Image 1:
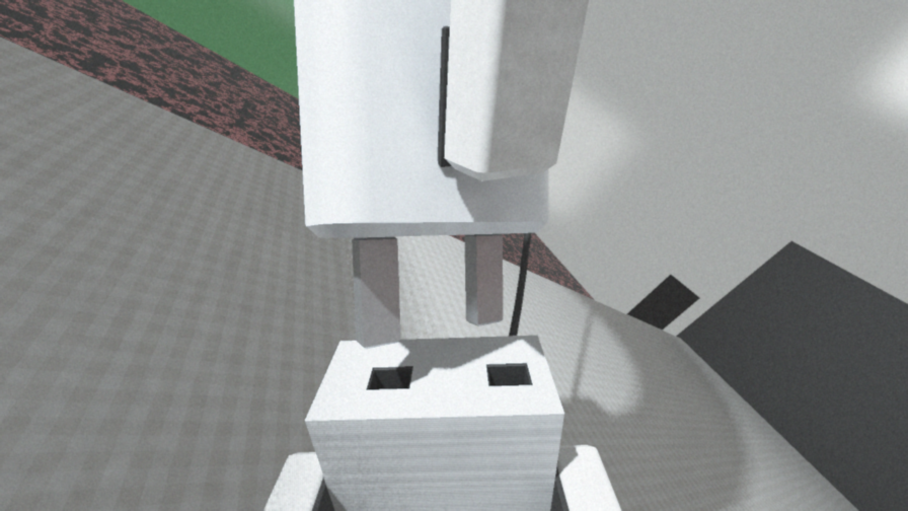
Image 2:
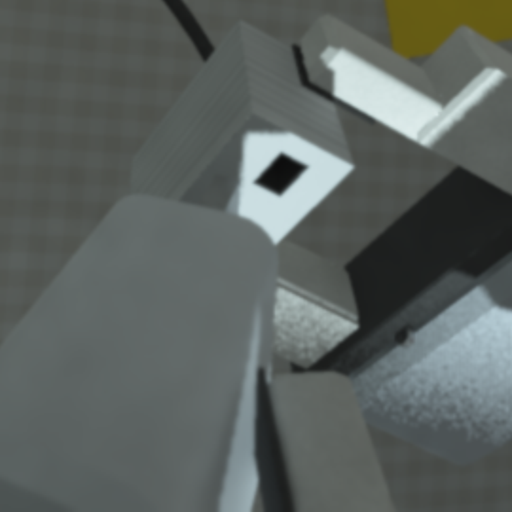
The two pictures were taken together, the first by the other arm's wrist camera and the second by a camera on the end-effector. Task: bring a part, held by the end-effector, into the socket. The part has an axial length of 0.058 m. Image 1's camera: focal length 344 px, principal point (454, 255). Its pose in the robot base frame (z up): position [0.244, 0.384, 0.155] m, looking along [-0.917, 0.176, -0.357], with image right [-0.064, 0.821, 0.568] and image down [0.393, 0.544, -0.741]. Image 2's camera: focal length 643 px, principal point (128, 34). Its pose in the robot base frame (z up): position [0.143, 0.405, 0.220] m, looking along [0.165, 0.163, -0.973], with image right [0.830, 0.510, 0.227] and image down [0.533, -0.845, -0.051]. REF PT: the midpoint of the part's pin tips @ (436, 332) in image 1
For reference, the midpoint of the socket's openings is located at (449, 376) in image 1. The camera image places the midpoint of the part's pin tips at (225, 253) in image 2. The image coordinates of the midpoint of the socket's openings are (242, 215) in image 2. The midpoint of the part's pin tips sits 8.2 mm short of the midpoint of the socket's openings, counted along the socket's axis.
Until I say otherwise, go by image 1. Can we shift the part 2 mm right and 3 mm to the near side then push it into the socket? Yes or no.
No. Swing the part's tail end 2.6° left and 21.8° to the near side, pivoting on its tip. Turn it 32.9° clockwise, as seen from its tail end. Then make that move, and guide it straight in.
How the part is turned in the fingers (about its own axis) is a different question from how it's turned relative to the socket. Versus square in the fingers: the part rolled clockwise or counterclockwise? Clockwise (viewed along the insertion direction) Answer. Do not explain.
clockwise
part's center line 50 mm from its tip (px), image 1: (429, 46)
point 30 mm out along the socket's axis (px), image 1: (440, 224)
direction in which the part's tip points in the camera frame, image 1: [0.02, 1.00, 0.07]
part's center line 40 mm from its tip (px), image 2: (128, 468)
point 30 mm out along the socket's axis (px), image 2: (258, 383)
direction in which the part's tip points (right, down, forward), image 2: [0.39, -0.27, 0.88]
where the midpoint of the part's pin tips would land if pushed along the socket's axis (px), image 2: (222, 216)
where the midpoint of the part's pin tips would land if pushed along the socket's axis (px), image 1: (439, 366)
